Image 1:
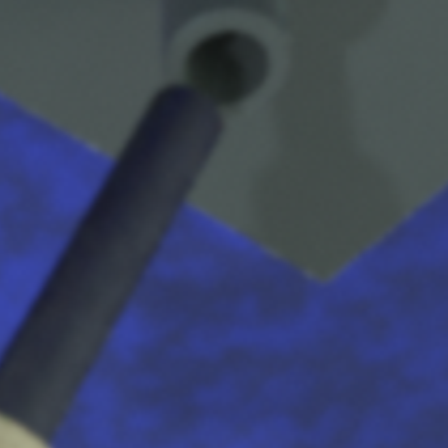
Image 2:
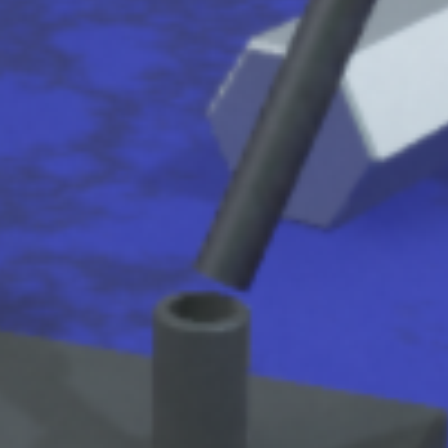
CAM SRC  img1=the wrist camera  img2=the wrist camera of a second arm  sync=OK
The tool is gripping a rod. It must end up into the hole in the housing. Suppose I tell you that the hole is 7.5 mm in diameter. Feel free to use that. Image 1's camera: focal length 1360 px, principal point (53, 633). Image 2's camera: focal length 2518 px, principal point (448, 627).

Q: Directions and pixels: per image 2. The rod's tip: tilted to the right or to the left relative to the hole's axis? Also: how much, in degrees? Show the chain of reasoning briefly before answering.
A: Tip at (220, 279)
30 mm back along its center line: (330, 28)
If it were straight, that would be at (226, 15)
The difference has a component of 105.4 px to the right
At about 9.33 px/mm, that's 105.4 / 9.33 = 11.3 mm
Its rear end leans asin(11.3 / 30) = 22° that way, so its tip points to the left
Final answer: Left, 22°
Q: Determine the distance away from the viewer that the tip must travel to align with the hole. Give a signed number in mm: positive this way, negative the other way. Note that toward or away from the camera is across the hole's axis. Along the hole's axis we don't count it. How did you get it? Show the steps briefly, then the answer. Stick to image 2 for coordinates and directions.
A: Image 2: tip at (220, 279), hole at (202, 308)
Image 1: tip at (186, 117), hole at (225, 68)
Let g be the gap along the axis, d the offset away from image 2's camera, and s the offset to the right in image 2
s ≈ 1.9 mm
In image 2 it looks 3.3 mm out along the axis: 0.92 g + 0.4 d = 3.3
In image 1 it looks -3.7 mm across the axis (right is positive): -0.47 d - 0.88 s = -3.7
Solving: g = 1.7 mm, d = 4.3 mm
Final answer: -4.3
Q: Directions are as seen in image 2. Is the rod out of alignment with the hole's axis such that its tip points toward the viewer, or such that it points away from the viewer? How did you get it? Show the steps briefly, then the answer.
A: If it were straight, the rod would be seen about 67° from end-on
It's seen about 82° from end-on
Its rear end leans 82 - 67 = 15° away from the viewer, so its tip points toward the viewer
Final answer: Toward
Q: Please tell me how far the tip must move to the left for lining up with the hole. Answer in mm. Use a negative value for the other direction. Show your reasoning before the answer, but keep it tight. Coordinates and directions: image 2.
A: Tip at (220, 279), hole at (202, 308)
Gap along the axis ≈ 1.7 mm
Pushed straight in, it lands at (220, 293)
Its miss has a component of 17.3 px to the right
Scale that way ≈ 9.03 px/mm
Offset = 17.3 / 9.03 = 1.9 mm
Final answer: 1.9
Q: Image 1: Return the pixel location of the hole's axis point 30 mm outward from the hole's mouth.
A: (251, 331)
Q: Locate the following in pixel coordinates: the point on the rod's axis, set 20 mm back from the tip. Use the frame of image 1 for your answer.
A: (90, 286)
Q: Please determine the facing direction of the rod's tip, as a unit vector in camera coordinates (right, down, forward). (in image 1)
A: [0.43, -0.83, 0.35]
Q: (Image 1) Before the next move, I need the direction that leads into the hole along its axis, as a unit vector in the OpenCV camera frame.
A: [0.00, -0.86, 0.50]
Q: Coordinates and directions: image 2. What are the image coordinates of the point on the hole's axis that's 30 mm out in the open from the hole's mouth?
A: (207, 43)
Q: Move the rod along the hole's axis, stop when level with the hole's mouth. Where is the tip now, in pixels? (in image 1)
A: (185, 104)
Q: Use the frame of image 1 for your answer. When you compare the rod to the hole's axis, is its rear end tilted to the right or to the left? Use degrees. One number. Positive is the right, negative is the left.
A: -26
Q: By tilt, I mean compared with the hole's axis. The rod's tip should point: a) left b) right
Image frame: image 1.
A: a
